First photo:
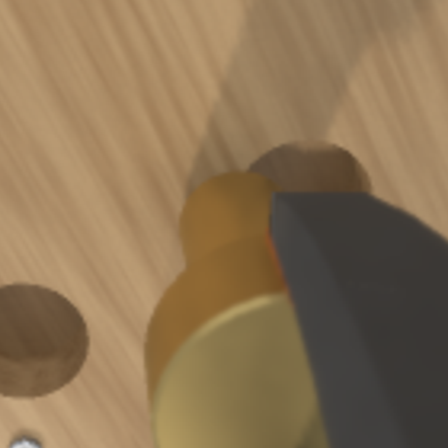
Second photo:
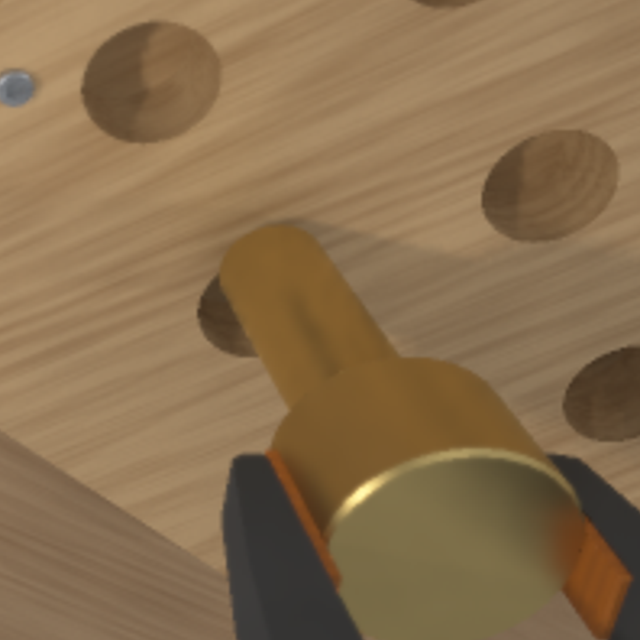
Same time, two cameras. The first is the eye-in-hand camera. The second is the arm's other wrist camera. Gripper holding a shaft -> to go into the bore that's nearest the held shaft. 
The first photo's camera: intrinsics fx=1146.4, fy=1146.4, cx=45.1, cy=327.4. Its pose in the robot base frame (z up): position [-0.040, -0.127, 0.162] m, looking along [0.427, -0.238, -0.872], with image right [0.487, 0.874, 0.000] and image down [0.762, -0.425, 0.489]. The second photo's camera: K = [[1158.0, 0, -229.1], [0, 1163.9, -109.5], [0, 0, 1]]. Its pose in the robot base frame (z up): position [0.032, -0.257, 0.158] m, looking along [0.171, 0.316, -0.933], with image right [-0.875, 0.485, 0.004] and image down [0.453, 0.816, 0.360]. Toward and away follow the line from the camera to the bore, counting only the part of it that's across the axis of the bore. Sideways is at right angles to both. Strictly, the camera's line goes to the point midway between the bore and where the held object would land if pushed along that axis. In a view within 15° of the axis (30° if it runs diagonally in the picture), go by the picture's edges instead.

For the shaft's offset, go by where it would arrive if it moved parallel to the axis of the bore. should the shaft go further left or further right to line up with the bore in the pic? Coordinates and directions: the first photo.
further right
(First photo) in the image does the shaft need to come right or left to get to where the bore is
right
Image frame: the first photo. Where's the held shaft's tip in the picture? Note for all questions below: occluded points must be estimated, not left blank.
(234, 220)
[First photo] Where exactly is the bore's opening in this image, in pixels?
(301, 207)
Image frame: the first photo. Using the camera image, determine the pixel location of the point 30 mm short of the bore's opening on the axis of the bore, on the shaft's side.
(358, 323)
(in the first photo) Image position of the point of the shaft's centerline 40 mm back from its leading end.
(287, 394)
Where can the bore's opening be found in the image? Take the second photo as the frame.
(262, 307)
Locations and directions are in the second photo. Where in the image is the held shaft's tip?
(268, 264)
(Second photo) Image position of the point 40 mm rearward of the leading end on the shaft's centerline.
(428, 517)
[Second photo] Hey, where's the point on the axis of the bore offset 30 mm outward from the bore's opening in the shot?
(367, 490)
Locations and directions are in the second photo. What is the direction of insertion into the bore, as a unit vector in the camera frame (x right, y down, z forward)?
[0.00, -0.36, 0.93]
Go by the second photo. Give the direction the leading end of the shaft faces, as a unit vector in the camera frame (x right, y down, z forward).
[0.00, -0.34, 0.94]
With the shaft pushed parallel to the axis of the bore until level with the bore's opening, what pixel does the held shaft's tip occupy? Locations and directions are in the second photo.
(263, 256)
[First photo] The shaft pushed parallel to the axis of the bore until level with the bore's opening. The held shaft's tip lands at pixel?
(232, 215)
